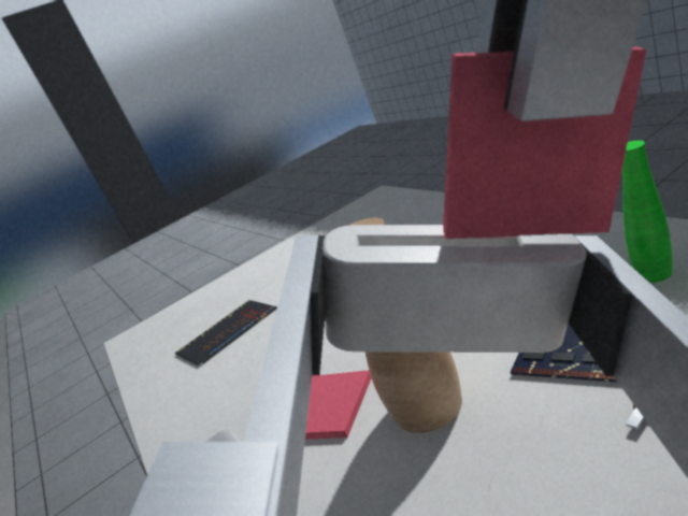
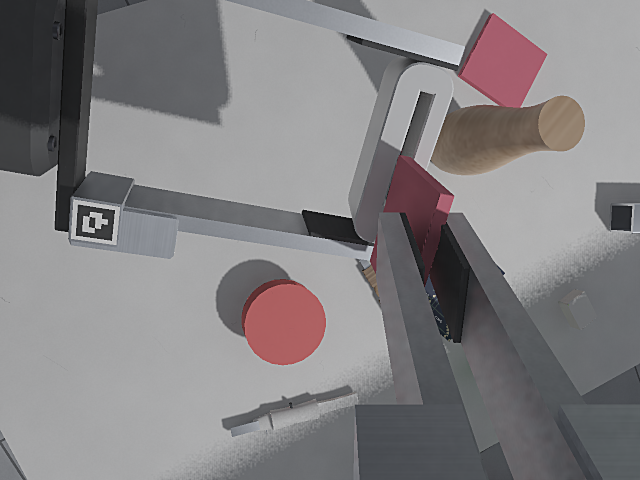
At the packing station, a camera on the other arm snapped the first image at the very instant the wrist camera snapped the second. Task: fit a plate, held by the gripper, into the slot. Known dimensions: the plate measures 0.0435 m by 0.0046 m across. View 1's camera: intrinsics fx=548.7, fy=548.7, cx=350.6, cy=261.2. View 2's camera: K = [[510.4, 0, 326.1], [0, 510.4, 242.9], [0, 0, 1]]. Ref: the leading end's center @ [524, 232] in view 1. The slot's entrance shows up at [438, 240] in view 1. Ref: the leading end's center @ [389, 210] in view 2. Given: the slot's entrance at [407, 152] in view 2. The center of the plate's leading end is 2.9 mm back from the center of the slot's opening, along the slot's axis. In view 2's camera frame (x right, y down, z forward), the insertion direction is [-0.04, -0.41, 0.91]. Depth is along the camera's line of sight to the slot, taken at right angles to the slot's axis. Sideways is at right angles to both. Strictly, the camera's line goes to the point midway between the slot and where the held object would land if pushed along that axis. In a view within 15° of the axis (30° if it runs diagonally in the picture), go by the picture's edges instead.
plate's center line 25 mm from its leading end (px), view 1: [536, 140]
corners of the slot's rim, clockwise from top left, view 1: [358, 235], [517, 236], [521, 245], [358, 244]
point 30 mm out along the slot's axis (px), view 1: [449, 133]
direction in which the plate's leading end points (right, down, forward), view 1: [0.03, 0.89, 0.46]
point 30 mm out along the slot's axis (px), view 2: [425, 175]
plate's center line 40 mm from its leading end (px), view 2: [420, 254]
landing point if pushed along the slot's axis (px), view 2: [388, 208]
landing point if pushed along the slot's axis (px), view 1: [523, 241]
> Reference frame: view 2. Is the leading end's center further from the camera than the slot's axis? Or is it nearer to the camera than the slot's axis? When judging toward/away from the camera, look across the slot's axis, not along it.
further
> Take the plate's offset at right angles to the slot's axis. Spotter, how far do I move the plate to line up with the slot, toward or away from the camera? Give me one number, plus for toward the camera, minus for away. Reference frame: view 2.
+15.6 mm
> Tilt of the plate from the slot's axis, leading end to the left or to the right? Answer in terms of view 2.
left
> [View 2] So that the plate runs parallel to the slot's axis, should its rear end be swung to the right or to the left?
left
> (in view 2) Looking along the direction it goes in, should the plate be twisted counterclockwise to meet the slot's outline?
No.
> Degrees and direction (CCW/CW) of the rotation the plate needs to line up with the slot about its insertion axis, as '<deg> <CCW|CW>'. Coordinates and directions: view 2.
2 CW
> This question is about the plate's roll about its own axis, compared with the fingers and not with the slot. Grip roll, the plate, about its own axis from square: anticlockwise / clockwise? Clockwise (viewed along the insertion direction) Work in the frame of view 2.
clockwise
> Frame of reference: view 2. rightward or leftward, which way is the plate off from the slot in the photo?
leftward
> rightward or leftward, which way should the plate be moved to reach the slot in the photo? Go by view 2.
rightward
